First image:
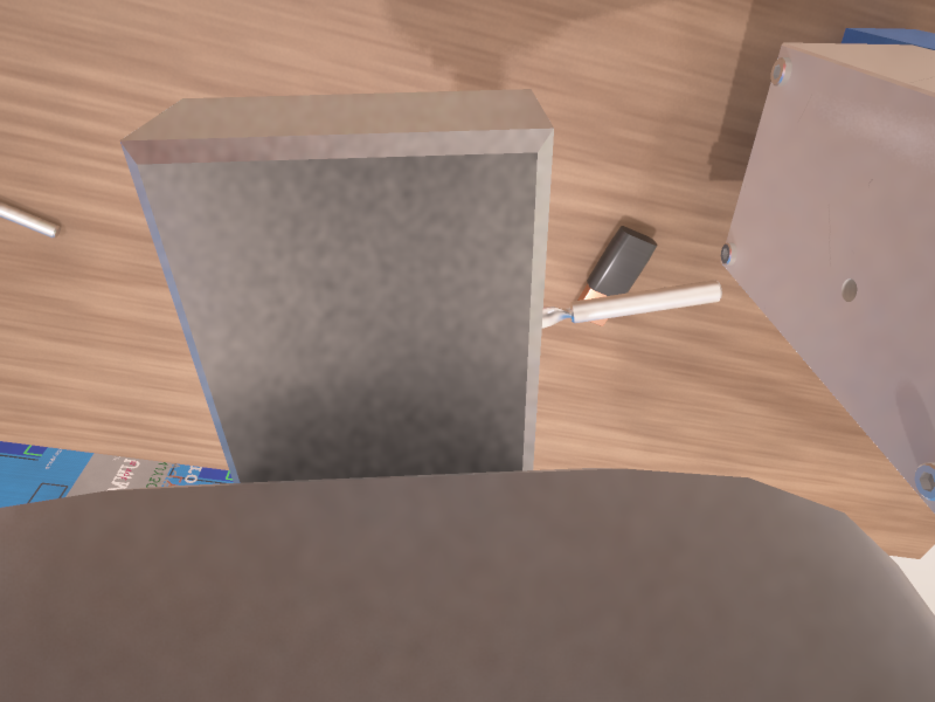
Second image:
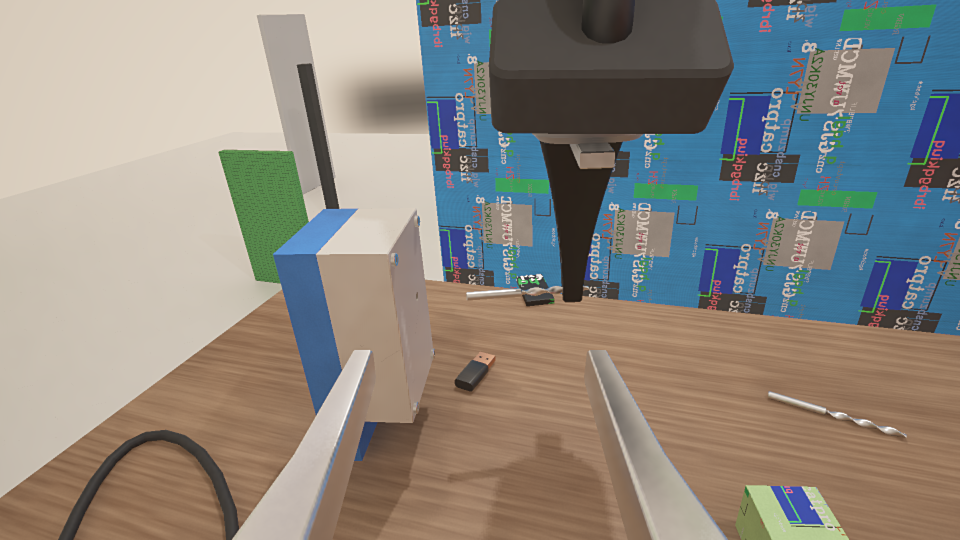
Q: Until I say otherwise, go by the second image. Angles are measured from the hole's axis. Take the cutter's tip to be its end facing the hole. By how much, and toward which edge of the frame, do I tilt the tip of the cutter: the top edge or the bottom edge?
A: 4° toward the top edge
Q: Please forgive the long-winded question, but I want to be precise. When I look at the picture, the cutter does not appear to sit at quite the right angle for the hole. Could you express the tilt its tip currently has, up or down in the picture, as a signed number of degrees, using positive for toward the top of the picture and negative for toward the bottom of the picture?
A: -4°
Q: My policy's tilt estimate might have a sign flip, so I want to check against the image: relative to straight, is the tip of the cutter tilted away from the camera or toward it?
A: The tip is tilted toward the camera.
